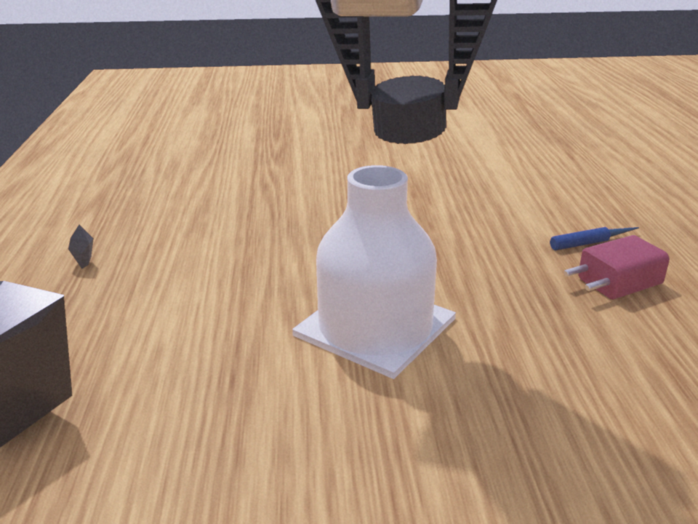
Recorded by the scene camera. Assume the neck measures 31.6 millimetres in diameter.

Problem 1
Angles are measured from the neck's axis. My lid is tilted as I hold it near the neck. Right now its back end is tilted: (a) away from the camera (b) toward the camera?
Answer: b

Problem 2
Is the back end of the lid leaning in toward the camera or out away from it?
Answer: toward

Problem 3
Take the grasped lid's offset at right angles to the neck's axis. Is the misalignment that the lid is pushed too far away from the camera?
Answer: Yes

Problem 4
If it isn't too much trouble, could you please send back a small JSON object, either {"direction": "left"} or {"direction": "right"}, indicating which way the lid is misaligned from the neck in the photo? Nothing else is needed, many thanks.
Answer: {"direction": "right"}

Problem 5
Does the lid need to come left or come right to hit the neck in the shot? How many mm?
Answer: Left, 16.5 mm

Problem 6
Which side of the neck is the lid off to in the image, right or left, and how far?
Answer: Right, 16.5 mm

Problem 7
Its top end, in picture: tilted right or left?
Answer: left

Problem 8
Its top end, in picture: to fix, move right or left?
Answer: right

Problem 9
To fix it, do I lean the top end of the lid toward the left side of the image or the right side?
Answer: Right side
